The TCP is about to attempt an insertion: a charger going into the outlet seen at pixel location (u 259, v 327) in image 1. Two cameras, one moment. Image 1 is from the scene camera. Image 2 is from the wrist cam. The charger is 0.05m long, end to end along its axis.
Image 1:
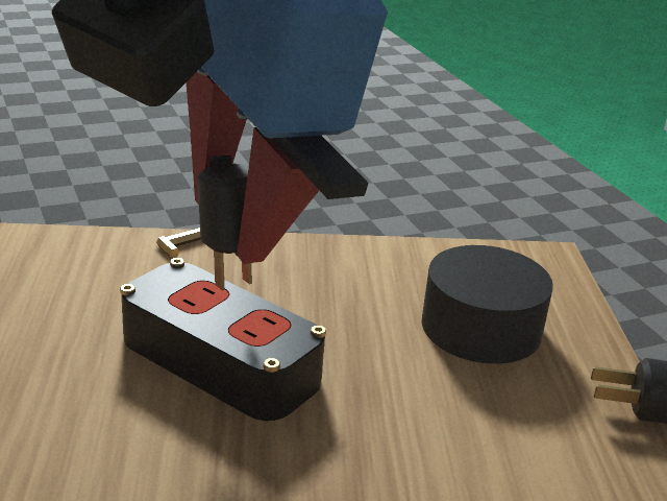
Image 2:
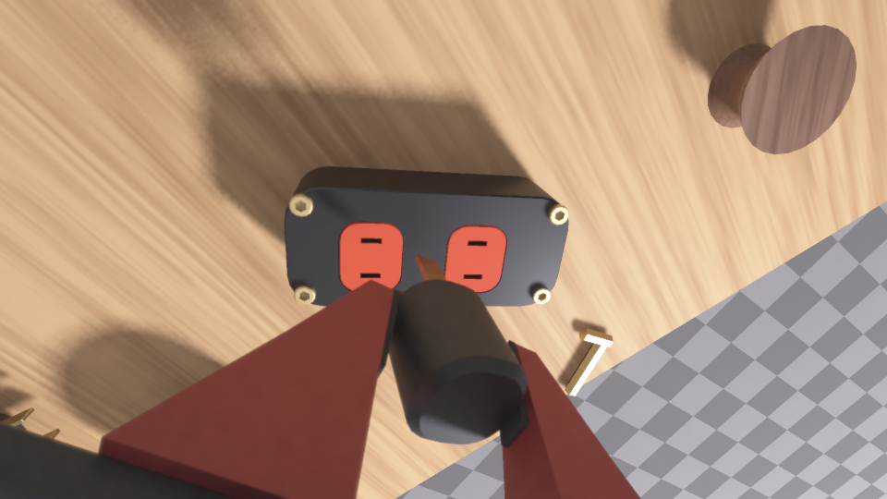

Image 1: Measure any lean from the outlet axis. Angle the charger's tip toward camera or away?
away

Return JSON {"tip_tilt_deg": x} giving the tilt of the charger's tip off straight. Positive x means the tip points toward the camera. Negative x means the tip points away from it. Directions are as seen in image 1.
{"tip_tilt_deg": 9}

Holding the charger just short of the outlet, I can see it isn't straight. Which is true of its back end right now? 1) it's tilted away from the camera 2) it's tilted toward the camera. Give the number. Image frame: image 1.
1

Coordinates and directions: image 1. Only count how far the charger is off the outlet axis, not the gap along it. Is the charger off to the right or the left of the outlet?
It's off to the left.

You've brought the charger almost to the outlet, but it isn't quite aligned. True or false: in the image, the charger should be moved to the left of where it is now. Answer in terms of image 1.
False

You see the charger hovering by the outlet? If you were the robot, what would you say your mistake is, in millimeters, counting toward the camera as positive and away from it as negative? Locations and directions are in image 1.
-6.3 mm

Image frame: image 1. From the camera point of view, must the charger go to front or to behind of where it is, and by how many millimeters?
To front, 6.3 mm

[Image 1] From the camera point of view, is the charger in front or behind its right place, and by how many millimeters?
Behind, 6.3 mm

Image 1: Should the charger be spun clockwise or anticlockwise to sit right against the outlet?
anticlockwise

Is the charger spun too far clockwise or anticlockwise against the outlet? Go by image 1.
clockwise

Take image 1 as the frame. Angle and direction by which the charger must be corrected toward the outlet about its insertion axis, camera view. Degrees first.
22° counterclockwise

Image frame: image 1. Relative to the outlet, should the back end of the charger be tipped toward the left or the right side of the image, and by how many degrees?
Toward the right side, 3 degrees
